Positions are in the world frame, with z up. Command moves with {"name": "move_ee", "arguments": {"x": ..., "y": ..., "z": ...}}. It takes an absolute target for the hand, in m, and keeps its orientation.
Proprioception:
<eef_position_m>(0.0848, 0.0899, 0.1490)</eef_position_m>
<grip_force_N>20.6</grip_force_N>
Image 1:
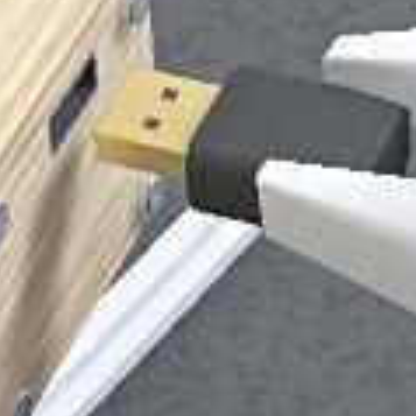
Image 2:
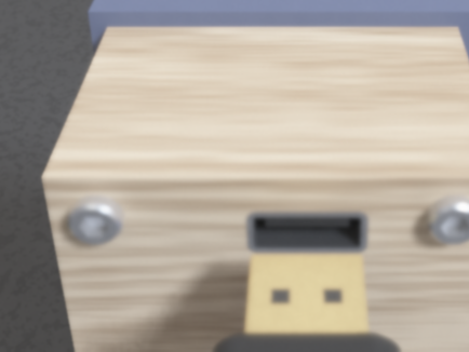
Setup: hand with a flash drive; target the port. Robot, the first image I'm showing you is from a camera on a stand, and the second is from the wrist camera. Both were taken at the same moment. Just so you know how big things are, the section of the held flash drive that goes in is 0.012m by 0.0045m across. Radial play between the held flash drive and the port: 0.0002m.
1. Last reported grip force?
20.6 N
